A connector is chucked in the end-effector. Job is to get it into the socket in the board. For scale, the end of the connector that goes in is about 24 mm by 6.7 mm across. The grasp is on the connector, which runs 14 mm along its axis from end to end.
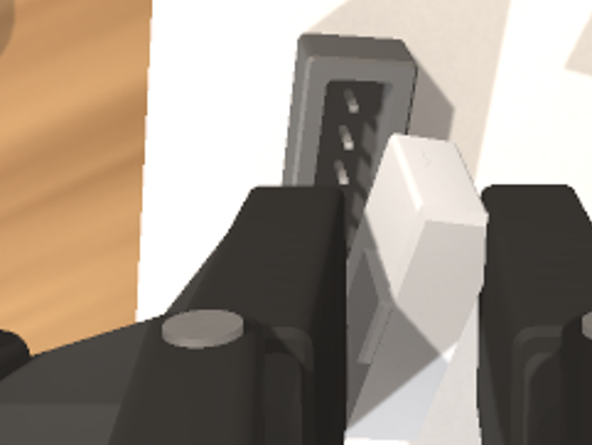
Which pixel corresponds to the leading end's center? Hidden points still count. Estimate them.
(387, 238)
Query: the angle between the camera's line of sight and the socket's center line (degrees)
30
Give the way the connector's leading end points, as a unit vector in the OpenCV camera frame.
[-0.22, -0.58, 0.78]
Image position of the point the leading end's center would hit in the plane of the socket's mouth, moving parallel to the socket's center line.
(368, 188)
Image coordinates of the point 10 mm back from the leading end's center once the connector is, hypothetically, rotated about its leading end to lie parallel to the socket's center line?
(409, 295)
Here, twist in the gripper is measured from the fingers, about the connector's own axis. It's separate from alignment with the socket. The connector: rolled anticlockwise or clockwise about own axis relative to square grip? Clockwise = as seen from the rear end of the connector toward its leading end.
Clockwise
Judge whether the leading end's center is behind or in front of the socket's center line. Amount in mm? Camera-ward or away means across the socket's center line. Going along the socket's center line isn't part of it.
0.9 mm behind
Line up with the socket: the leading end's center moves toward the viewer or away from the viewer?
Toward
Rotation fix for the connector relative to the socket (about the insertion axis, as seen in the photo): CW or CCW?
CCW
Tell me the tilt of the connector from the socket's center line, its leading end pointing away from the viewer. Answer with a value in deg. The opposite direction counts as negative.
-7
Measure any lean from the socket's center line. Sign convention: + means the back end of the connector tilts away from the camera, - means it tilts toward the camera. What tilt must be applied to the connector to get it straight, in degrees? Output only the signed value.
-7
